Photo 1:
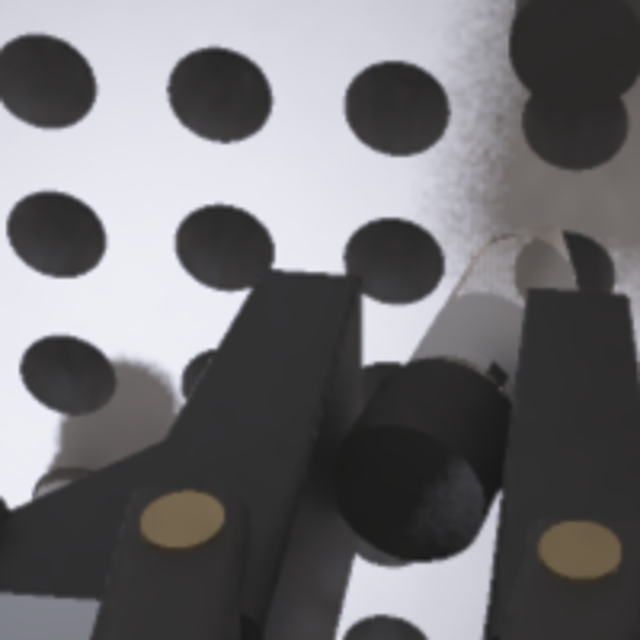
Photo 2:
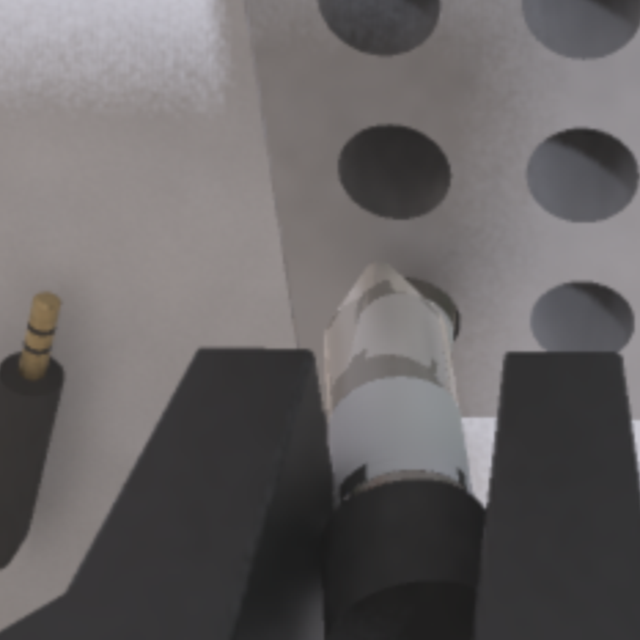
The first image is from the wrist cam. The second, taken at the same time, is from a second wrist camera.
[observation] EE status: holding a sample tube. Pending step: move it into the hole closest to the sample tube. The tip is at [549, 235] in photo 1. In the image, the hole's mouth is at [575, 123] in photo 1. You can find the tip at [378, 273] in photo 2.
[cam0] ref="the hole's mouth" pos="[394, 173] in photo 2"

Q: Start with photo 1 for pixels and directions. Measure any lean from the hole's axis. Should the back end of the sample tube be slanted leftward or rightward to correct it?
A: It should be slanted rightward.
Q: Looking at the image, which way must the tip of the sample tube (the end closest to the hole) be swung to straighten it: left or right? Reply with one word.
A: left
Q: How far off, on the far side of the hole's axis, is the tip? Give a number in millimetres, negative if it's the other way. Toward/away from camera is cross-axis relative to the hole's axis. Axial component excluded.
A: 2.1
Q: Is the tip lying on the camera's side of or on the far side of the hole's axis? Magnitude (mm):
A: 2.1 mm to the far side
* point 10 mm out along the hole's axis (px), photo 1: [570, 171]
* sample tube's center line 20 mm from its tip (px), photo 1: [482, 356]
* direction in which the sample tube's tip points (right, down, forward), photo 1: [0.26, -0.38, 0.89]
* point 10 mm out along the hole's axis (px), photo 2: [379, 235]
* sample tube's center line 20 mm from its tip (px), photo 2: [397, 443]
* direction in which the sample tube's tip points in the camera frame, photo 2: [-0.19, -0.60, 0.78]
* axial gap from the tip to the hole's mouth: 18.2 mm
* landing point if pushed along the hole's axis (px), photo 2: [407, 154]
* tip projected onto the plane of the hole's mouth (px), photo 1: [560, 140]
